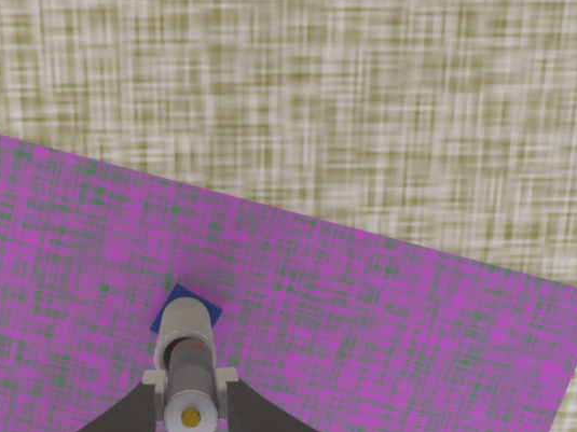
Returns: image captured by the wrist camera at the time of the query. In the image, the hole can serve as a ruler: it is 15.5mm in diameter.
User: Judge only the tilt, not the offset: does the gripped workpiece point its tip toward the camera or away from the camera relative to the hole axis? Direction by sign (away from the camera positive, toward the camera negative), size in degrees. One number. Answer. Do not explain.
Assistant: 0.2
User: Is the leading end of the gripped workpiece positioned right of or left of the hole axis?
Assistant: right
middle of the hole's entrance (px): (185,359)
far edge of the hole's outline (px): (185,380)
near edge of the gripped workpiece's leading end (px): (191,338)
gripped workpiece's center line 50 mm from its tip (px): (190,417)
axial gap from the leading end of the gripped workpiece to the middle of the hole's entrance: 1.4 mm
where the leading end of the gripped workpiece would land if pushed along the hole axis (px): (191,357)
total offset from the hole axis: 2.4 mm
